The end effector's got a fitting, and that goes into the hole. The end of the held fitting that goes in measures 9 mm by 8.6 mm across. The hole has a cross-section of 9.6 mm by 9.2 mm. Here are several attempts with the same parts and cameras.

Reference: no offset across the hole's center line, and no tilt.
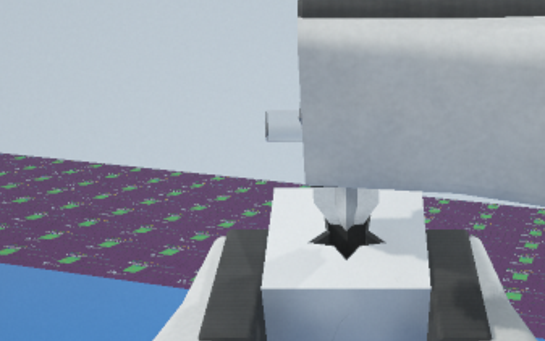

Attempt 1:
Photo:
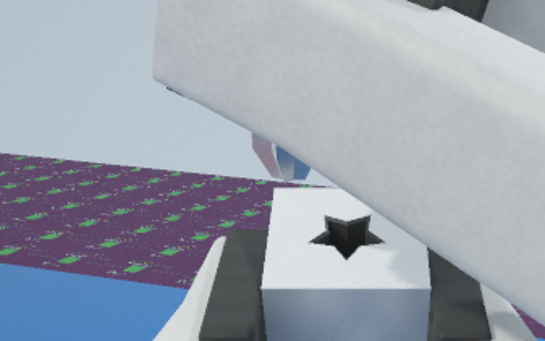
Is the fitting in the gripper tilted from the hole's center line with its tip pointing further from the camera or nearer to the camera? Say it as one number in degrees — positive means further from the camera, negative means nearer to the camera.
-13
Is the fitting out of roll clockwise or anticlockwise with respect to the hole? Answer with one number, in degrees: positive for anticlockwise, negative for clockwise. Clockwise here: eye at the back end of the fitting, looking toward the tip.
-14
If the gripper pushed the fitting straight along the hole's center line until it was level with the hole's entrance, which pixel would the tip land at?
[294, 235]
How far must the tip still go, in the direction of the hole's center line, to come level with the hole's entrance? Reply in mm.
10 mm

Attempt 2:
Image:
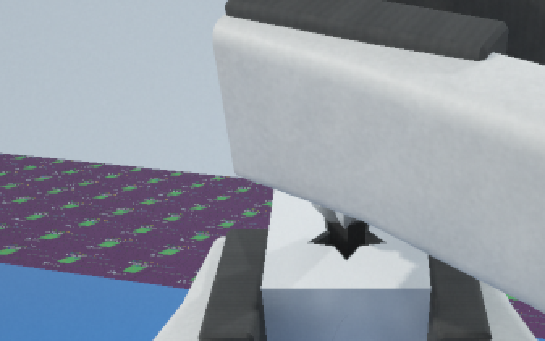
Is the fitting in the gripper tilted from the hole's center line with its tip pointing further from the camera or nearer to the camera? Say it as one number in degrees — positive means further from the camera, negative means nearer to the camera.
8
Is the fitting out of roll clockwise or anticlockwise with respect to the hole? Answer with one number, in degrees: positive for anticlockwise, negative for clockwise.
1
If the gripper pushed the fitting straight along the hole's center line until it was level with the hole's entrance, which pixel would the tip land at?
[345, 228]
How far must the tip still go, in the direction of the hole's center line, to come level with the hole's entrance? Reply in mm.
2 mm
